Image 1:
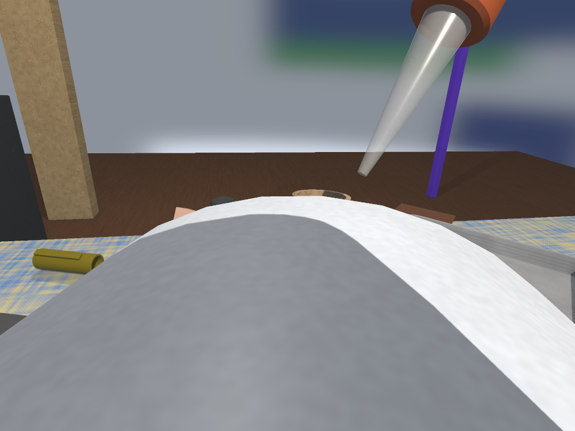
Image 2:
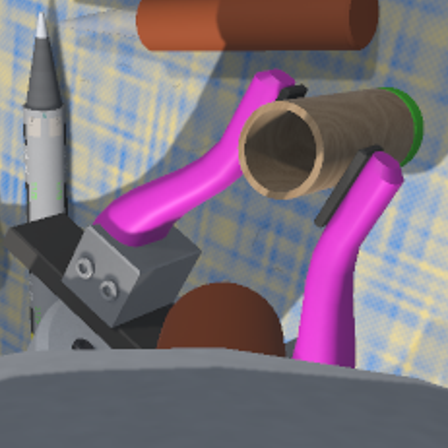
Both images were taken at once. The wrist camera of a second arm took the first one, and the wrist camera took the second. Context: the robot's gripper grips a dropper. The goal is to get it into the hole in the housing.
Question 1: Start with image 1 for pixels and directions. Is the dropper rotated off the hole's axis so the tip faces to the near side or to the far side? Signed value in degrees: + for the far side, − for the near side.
-20

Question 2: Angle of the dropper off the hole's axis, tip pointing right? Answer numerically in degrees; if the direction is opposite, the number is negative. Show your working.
Tip at (361, 174)
30 mm back along its center line: (423, 63)
If it were straight, that would be at (376, 33)
The difference has a component of 56.0 px right
At about 4.63 px/mm, that's 56.0 / 4.63 = 12.1 mm
Its rear end leans asin(12.1 / 30) = 24° that way, so its tip points left
Final answer: -24

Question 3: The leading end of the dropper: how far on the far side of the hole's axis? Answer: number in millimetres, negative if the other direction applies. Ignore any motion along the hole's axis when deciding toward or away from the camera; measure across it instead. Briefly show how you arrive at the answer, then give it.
Image 1: tip at (361, 174), hole at (321, 195)
Image 2: tip at (226, 285), hole at (279, 151)
Let g be the gap along the axis, d the offset away from image 1's camera, and s the offset to the right in image 1
s ≈ 10.1 mm
In image 1 it looks 5.7 mm out along the axis: 0.98 g + 0.21 d - 0.01 s = 5.7
In image 2 it looks 13.9 mm out along the axis: 0.49 g - 0.65 d - 0.58 s = 13.9
Solving: g = 10.7 mm, d = -22.3 mm
Final answer: -22.3

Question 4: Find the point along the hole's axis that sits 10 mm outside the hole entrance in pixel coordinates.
(323, 163)

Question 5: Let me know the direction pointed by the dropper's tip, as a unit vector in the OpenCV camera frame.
[-0.49, 0.87, -0.02]

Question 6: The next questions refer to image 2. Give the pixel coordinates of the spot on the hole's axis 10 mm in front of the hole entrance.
(252, 156)

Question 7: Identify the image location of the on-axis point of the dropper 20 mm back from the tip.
(224, 309)

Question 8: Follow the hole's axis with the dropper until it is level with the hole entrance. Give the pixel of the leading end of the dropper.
(254, 274)

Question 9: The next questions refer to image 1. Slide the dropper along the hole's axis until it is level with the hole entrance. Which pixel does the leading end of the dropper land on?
(357, 217)

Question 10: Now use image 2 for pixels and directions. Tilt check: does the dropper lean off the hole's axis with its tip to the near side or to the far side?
far side

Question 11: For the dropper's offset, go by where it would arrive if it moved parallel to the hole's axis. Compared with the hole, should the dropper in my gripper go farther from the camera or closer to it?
It should go closer to the camera.

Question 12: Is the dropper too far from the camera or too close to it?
Too far from the camera, by 12.2 mm.
